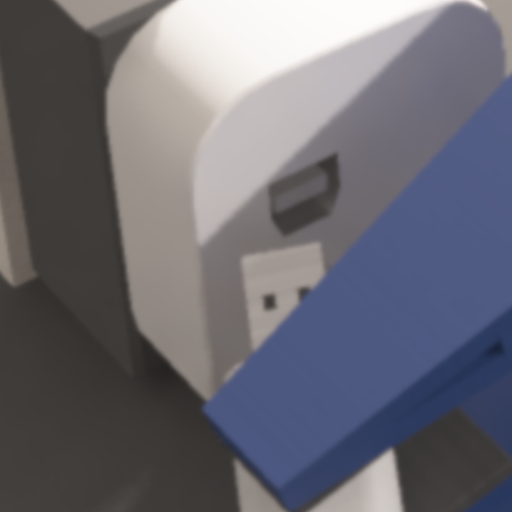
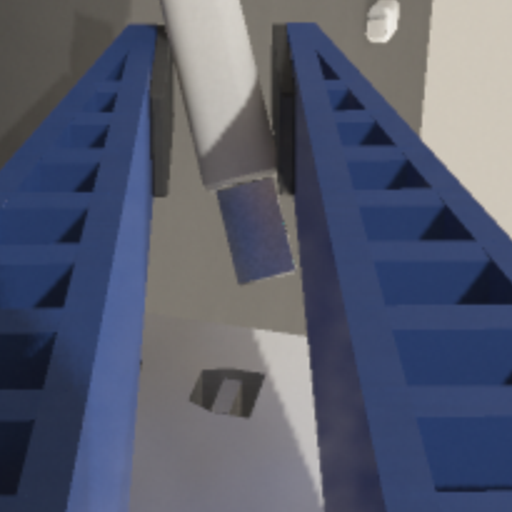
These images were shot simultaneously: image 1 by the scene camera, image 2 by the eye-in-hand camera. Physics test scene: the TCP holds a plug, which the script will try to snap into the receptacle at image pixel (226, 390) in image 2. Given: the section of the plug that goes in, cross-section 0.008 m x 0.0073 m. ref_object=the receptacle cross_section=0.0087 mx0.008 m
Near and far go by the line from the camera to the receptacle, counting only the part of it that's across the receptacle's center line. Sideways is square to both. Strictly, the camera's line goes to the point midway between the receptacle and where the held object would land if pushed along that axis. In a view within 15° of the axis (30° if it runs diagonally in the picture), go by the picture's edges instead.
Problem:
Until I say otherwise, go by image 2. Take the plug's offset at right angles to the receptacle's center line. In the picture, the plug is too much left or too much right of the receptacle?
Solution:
Too much right
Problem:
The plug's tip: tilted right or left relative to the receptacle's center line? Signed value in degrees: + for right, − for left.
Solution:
+14
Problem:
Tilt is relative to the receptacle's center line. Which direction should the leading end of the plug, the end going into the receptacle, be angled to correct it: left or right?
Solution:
left
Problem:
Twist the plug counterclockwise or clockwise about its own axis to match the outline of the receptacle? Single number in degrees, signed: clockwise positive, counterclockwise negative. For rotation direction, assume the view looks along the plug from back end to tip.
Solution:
+15
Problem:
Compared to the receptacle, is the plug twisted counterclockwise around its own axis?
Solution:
yes
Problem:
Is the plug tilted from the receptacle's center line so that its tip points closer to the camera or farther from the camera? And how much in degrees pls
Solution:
31° closer
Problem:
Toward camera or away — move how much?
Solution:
8 mm toward the camera.
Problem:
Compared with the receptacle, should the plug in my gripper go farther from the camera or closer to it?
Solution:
It should go closer to the camera.
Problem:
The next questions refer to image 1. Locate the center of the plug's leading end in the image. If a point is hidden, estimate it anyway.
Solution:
(287, 264)
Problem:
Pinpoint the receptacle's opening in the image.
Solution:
(305, 197)
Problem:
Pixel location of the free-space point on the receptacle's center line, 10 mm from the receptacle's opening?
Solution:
(359, 247)
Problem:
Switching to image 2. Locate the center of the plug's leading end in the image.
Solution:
(268, 278)
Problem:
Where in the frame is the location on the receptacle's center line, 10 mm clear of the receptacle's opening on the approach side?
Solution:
(225, 319)
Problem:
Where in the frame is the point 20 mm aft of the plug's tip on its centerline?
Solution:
(229, 122)
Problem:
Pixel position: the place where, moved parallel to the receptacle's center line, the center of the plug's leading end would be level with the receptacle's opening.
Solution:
(267, 350)
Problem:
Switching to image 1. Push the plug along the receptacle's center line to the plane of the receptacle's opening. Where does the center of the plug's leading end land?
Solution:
(231, 209)
